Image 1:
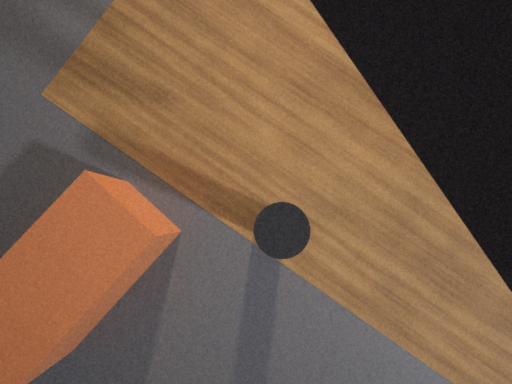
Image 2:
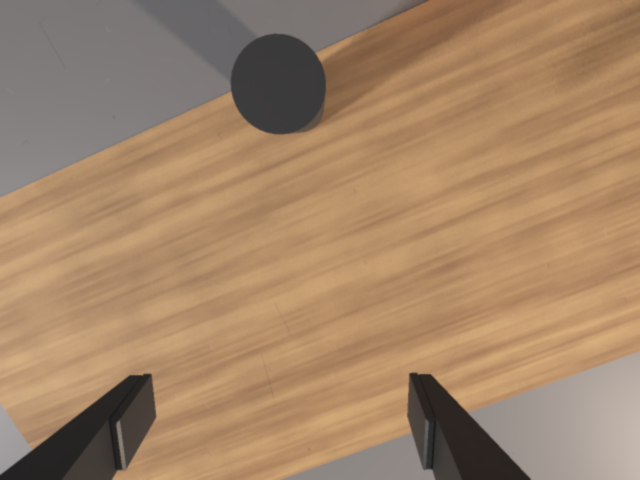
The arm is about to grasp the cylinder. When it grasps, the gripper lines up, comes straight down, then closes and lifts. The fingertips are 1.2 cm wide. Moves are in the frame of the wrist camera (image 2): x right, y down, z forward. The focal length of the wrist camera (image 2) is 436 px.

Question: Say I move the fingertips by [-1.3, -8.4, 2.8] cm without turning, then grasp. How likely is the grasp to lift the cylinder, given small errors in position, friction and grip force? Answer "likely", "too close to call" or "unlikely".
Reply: likely
